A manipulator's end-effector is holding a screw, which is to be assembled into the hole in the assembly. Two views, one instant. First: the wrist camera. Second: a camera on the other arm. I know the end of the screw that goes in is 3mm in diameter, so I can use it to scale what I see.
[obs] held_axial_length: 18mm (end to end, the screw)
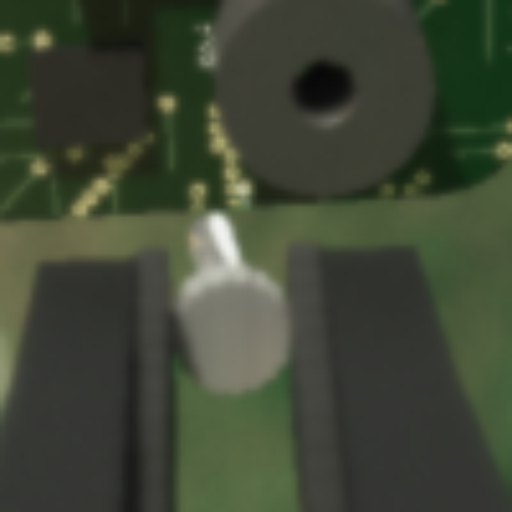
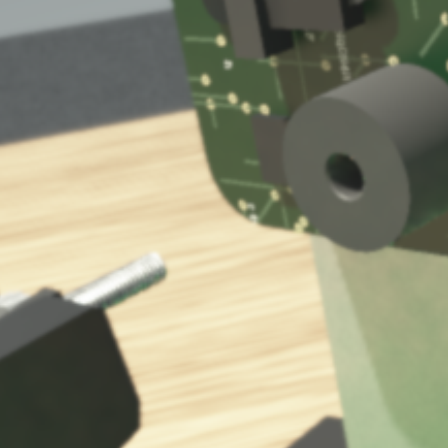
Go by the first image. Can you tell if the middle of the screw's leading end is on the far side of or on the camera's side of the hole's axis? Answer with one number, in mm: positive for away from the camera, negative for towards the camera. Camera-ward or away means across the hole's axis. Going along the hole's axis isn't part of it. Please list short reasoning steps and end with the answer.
The first image: tip at (211, 236), hole at (324, 92)
The second image: tip at (156, 267), hole at (344, 176)
Let g be the gap along the axis, d the offset away from the first image's camera, and s the offset to the right in the first image
s ≈ -8.6 mm
In the first image it looks 8.2 mm out along the axis: 0.31 g + 0.95 d + 0.07 s = 8.2
In the second image it looks 19.6 mm out along the axis: 0.71 g + 0.29 d - 0.64 s = 19.6
Solving: g = 18.5 mm, d = 3.2 mm
=> 3.2

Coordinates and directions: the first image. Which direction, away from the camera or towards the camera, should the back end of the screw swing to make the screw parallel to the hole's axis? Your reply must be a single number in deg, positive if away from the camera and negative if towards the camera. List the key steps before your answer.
If it were straight, the screw would be seen about 21° from end-on
It's seen about 19° from end-on
Its back end leans 21 - 19 = 2° towards the camera, so its tip points away from the camera
=> 2

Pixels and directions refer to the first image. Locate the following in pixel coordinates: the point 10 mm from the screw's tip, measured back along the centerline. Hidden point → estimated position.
(222, 288)

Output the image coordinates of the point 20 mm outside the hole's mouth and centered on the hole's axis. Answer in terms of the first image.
(339, 187)

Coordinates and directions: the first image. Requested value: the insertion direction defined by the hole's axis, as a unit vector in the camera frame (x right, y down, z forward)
[-0.03, -0.30, 0.95]

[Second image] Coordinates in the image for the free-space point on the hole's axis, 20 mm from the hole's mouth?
(203, 250)

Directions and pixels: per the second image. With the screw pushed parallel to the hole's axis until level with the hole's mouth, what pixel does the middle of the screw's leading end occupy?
(286, 200)

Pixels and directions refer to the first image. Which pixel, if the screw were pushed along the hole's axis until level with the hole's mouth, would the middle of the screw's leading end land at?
(210, 144)
